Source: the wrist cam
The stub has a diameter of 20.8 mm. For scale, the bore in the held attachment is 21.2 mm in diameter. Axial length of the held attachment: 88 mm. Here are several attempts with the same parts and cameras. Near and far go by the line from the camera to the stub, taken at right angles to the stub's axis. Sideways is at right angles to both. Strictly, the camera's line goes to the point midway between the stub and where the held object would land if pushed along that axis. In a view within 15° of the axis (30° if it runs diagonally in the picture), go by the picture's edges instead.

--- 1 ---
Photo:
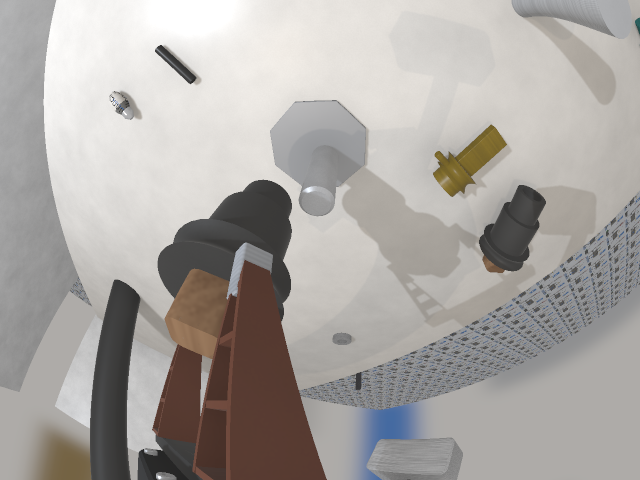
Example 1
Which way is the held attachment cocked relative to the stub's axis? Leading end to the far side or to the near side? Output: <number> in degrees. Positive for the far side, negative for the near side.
2.2
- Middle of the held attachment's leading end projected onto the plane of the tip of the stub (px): (268, 199)

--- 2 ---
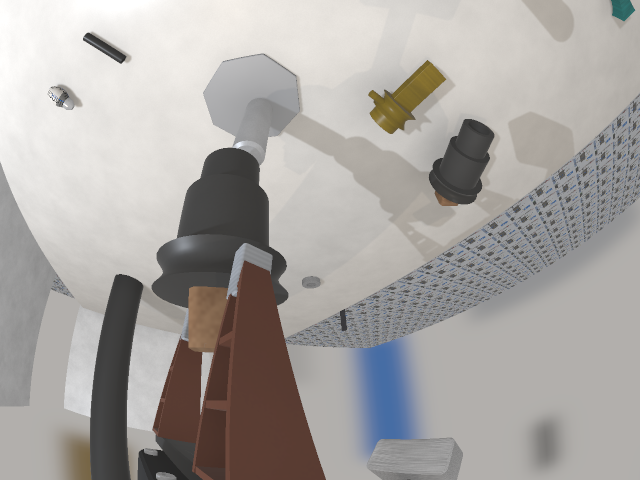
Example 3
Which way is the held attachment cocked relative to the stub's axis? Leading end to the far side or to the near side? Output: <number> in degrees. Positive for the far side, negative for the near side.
-5.2
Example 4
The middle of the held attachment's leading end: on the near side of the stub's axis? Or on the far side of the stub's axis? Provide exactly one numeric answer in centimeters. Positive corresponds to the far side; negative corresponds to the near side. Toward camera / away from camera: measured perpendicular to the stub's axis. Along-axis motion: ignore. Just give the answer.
-0.46
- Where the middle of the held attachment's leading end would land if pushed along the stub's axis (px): (237, 148)

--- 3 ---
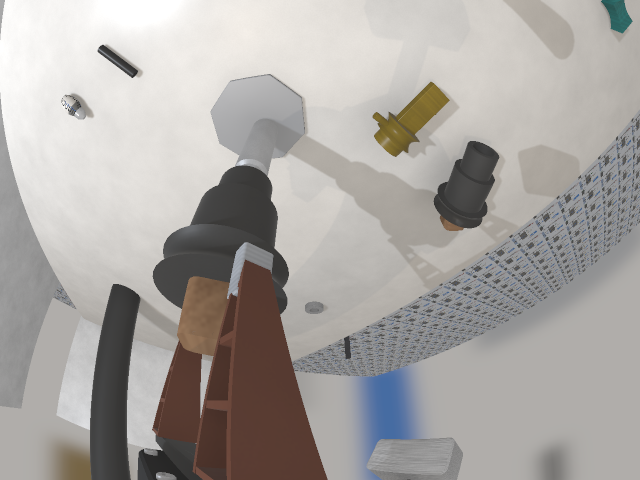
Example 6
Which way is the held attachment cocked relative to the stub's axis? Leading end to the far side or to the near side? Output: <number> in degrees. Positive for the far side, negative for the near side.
0.0
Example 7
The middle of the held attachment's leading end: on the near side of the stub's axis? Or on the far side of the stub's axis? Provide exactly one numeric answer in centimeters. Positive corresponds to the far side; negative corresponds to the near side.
0.00
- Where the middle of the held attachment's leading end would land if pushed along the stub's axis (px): (249, 175)

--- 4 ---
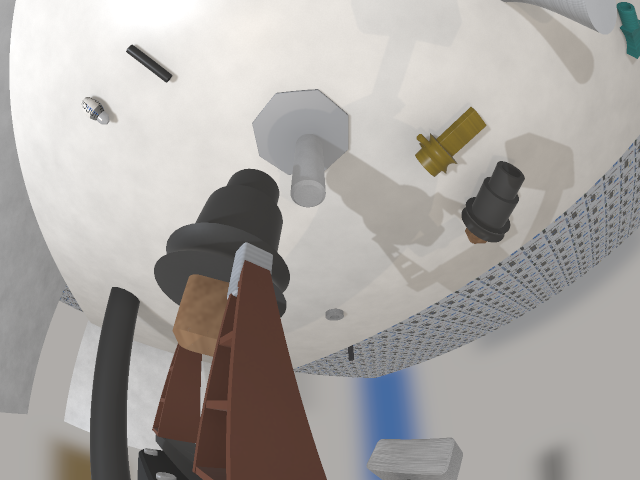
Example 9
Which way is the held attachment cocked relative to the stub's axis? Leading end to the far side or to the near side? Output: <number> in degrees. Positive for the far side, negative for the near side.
1.4
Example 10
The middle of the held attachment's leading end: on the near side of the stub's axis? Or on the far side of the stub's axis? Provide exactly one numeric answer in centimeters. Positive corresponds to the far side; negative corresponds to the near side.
-0.24
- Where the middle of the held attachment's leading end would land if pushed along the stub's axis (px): (254, 185)

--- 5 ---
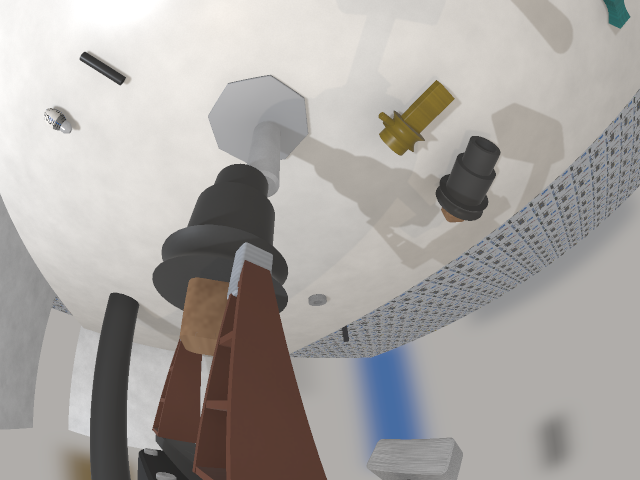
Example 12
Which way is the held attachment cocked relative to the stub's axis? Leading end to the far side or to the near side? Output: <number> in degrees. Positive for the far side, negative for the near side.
1.6
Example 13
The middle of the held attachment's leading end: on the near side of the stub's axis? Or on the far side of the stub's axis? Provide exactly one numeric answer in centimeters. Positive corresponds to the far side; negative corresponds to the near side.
-0.14
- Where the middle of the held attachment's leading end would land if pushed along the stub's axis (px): (242, 183)

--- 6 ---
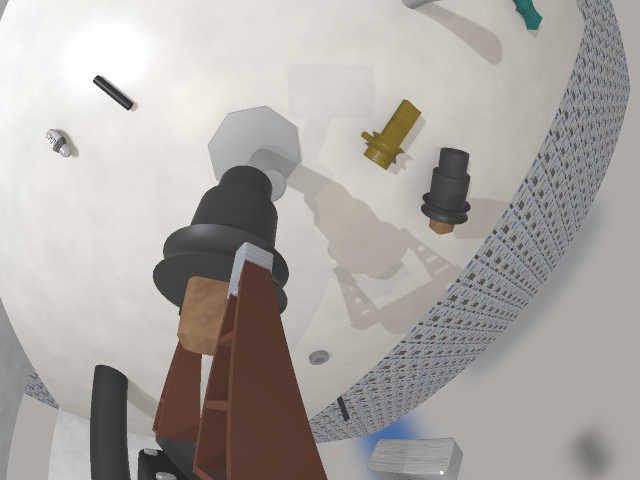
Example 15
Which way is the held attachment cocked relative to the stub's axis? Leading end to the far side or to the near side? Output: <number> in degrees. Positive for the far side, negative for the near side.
-16.4
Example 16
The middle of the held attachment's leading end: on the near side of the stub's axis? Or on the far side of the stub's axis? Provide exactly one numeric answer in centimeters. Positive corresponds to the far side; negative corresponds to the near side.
-0.44
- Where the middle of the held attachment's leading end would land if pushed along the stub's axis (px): (245, 184)
